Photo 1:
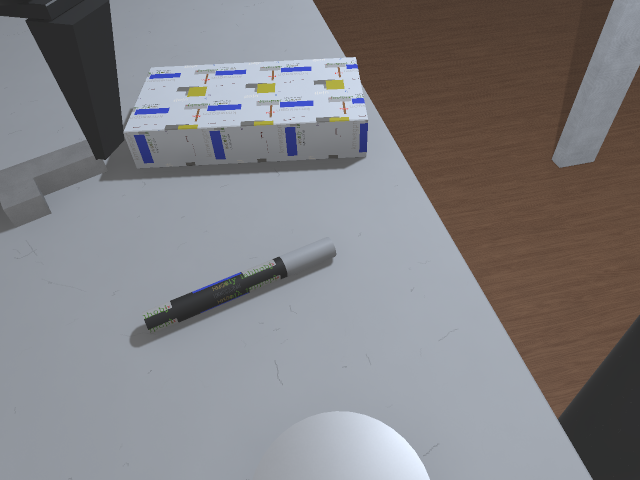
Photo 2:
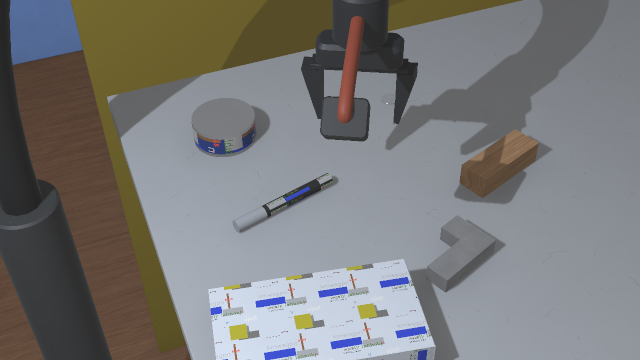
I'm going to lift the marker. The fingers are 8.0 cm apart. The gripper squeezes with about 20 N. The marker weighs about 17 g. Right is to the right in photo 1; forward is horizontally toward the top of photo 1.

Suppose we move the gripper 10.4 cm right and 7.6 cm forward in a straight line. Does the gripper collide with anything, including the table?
No.
